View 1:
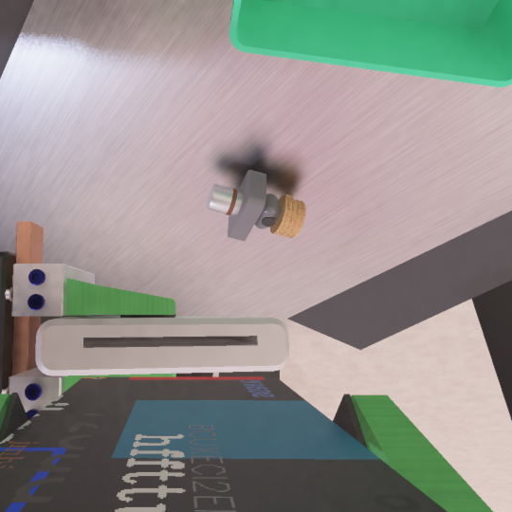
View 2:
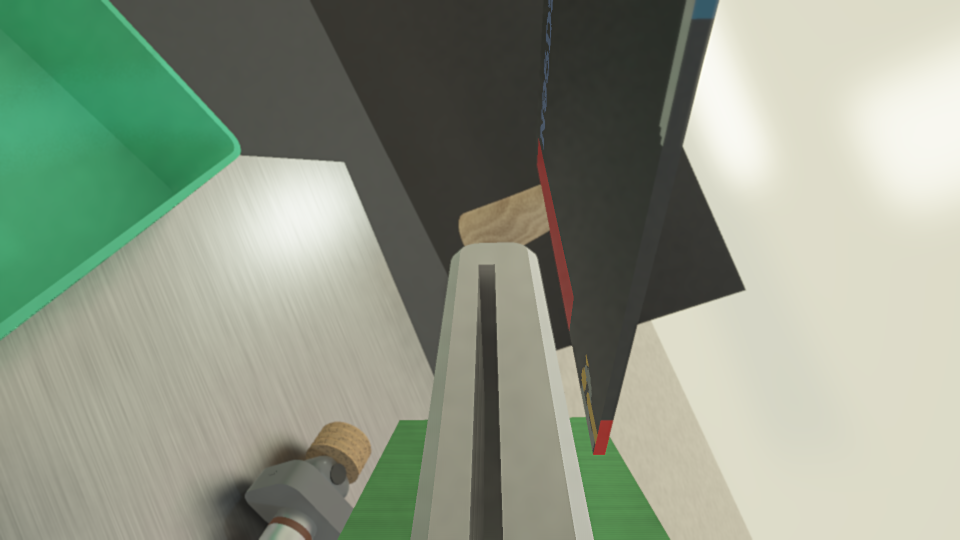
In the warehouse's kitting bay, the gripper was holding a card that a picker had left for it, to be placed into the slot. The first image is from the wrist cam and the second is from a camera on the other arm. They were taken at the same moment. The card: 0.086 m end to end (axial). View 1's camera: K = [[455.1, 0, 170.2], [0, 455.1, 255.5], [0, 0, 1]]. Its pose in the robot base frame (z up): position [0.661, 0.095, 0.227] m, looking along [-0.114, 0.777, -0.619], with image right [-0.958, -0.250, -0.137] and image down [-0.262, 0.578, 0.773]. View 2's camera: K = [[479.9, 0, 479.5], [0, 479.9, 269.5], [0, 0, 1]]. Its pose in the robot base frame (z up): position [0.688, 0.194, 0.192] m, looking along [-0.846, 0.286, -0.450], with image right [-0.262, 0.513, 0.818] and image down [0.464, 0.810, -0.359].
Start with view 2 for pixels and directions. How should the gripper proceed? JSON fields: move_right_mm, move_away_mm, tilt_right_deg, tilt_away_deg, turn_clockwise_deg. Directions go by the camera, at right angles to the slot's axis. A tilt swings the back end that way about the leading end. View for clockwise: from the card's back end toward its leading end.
{"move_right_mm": -9.1, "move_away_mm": 0.2, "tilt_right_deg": -2, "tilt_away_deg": 10, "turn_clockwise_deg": 0}
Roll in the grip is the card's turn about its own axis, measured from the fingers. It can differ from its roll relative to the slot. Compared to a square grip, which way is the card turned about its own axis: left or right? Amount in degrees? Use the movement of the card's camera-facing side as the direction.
0.0 degrees
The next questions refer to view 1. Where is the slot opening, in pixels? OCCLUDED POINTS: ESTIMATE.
(172, 341)
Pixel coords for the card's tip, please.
(179, 378)
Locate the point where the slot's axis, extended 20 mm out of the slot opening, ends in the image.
(184, 346)
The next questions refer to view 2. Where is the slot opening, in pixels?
(486, 357)
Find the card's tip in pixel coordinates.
(557, 250)
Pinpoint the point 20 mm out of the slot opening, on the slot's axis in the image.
(481, 224)
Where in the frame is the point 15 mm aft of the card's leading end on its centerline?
(568, 130)
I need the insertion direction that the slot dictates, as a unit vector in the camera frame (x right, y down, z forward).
[0.04, 0.88, 0.47]
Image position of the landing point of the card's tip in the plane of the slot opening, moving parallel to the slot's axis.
(552, 359)
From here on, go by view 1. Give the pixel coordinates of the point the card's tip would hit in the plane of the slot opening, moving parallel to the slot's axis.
(170, 370)
